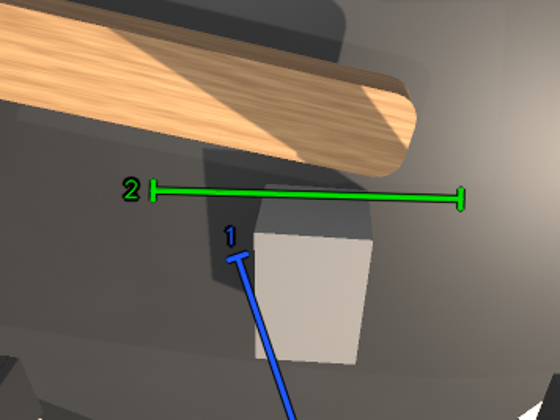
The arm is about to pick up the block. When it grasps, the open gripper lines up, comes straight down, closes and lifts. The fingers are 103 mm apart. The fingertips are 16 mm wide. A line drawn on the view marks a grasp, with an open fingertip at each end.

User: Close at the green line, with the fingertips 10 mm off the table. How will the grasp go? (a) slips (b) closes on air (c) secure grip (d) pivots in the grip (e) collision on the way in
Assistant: c
